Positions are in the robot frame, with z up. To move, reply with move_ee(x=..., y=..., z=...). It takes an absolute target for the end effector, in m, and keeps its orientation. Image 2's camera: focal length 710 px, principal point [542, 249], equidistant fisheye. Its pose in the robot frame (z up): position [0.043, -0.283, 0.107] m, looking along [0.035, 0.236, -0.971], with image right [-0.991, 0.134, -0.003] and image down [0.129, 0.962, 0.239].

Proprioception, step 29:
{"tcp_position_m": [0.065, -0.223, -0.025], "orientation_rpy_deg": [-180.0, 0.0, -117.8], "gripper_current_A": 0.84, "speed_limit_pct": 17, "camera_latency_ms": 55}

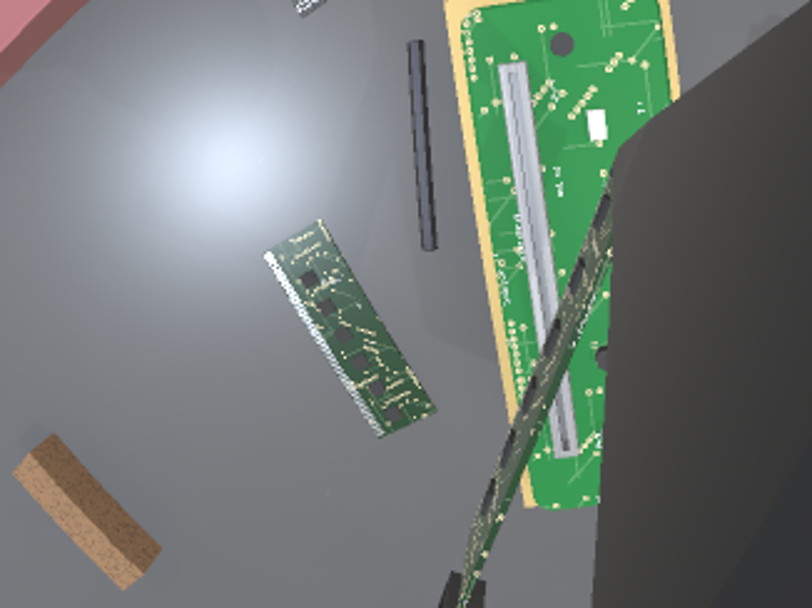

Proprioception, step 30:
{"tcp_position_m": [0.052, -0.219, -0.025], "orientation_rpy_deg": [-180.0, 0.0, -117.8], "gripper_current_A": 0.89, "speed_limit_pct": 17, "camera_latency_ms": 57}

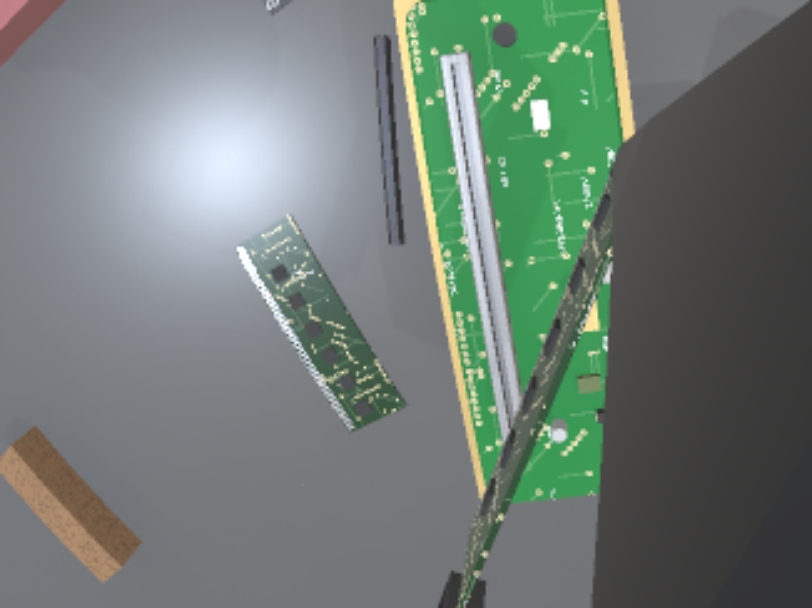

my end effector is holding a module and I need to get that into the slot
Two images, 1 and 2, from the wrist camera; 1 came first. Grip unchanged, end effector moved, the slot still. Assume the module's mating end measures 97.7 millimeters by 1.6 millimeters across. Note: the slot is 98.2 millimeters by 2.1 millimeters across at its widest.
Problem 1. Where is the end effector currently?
[0.052, -0.219, -0.025]
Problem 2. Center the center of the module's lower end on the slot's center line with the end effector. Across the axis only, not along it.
move_ee(x=0.062, y=-0.241, z=-0.025)
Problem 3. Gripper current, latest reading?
0.89 A
